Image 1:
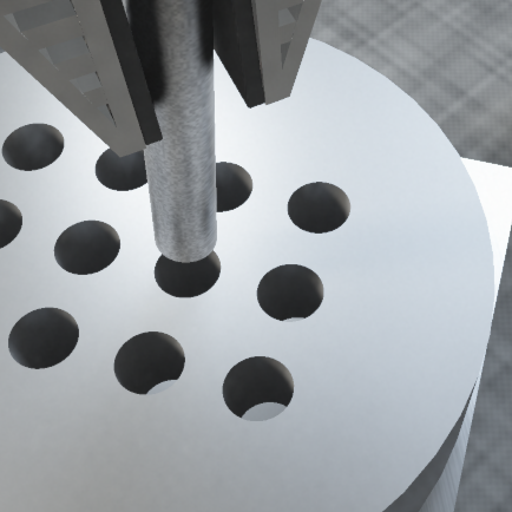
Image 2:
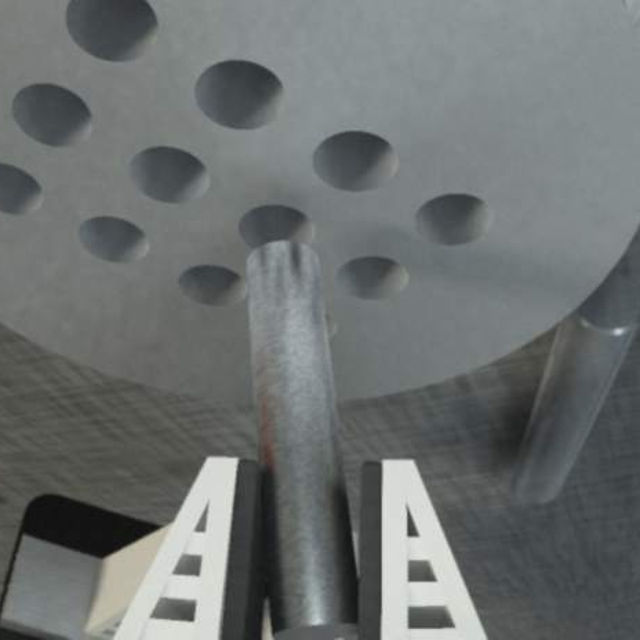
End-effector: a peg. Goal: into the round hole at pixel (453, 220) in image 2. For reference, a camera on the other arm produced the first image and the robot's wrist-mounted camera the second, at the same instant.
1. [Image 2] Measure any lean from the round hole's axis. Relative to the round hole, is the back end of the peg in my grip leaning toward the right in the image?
Yes
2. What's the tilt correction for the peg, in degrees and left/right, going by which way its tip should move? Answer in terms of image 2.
7.9° right
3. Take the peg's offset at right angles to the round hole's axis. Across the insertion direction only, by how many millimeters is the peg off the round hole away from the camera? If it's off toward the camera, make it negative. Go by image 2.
+1.1 mm
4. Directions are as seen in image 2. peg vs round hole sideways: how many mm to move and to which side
23.1 mm, right
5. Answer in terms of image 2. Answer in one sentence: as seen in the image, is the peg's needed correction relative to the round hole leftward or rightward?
Its needed correction is rightward.
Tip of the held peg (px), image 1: (186, 237)
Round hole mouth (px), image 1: (319, 207)
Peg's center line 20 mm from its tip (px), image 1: (179, 147)
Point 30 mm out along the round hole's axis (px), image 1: (312, 75)
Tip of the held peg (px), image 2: (282, 263)
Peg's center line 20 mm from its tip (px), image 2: (294, 395)
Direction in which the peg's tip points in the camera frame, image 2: [-0.11, -0.76, 0.64]
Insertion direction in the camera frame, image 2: [0.03, -0.77, 0.64]
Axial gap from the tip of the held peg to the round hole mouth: 6.7 mm
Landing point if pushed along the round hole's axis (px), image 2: (285, 225)
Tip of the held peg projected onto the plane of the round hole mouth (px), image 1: (193, 261)
